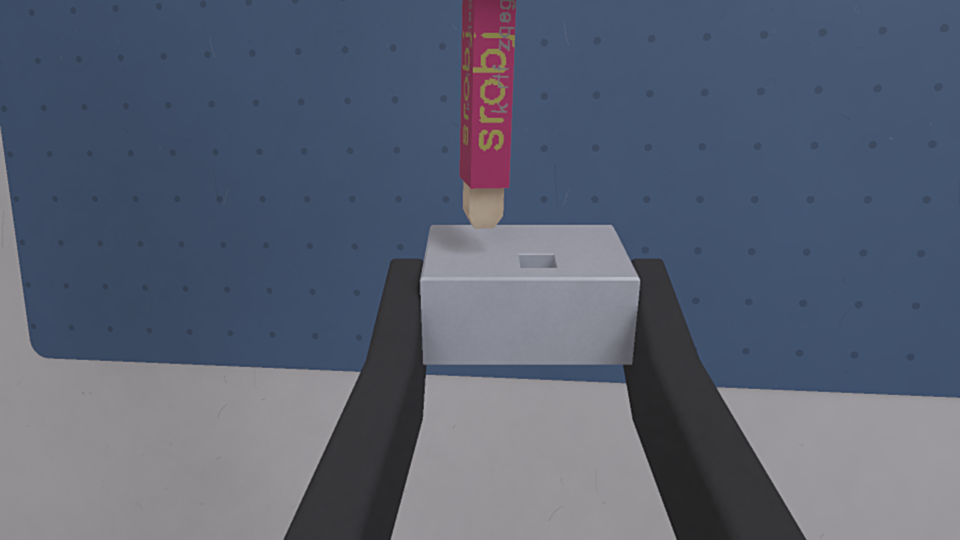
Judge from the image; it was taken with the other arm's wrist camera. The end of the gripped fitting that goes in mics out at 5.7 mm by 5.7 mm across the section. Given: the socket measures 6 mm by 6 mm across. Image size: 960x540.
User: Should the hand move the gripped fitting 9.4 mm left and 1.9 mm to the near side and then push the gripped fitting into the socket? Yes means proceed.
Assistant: No. That move goes the wrong way. Tilt the gripped fitting's back end 5.1 degrees to the near side, pivoting on its tip. Turn it 11.6 degrees clockwise, as seen from its back end. Move the gripped fitting 9.4 mm right and 1.9 mm to the near side. Then slide it straight in.
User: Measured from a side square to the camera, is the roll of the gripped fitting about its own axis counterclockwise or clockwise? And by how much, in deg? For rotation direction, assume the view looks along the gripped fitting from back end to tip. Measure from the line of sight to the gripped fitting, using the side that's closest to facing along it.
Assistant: 12.2 degrees counterclockwise
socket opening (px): [537, 260]
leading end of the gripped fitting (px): [482, 226]
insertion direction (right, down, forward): [0.00, 0.92, 0.40]
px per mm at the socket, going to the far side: 2.3
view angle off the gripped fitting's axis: 75.2 degrees
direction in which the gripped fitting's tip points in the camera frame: [-0.02, 0.95, 0.31]
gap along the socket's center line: 5.4 mm
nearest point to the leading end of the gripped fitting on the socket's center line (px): [538, 230]
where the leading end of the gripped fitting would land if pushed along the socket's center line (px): [482, 255]
